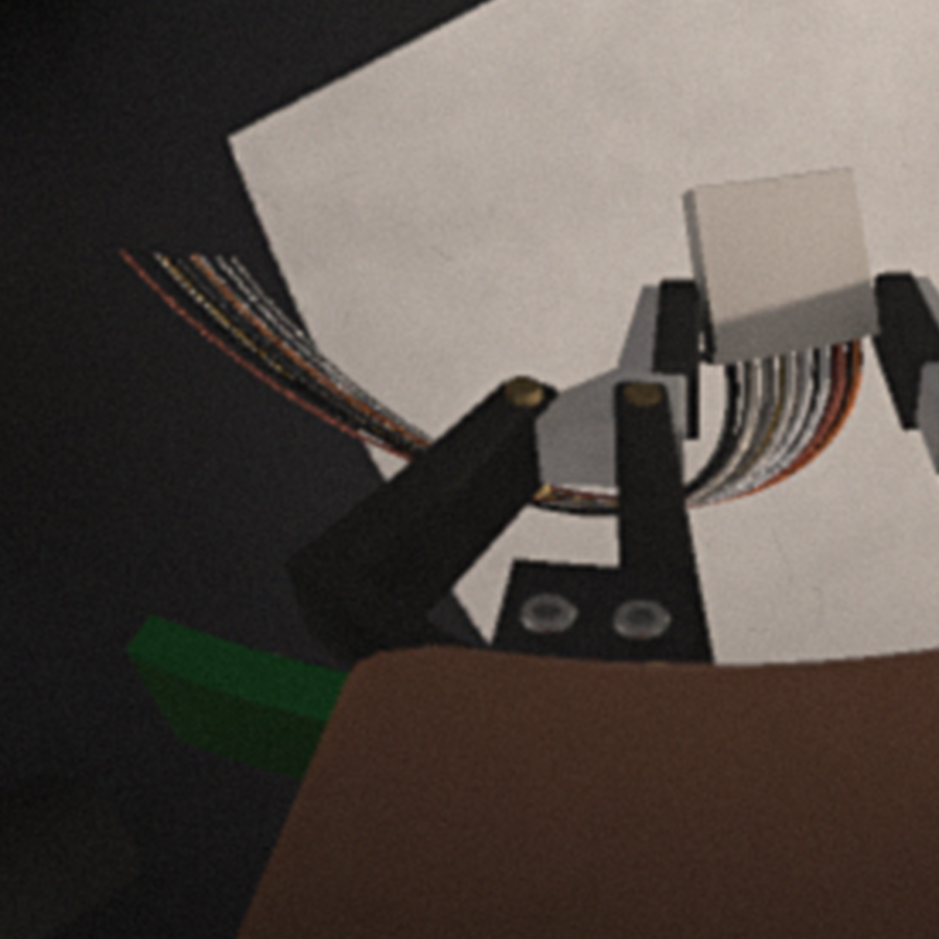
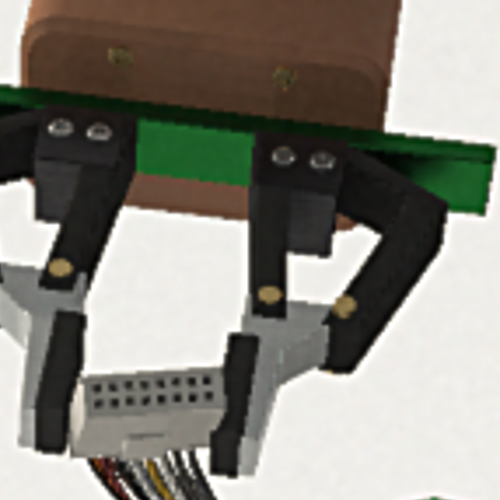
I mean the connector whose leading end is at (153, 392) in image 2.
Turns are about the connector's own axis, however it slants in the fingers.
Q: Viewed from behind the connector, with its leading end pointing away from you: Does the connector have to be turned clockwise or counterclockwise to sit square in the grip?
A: Counterclockwise

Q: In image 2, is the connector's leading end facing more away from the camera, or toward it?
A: Toward
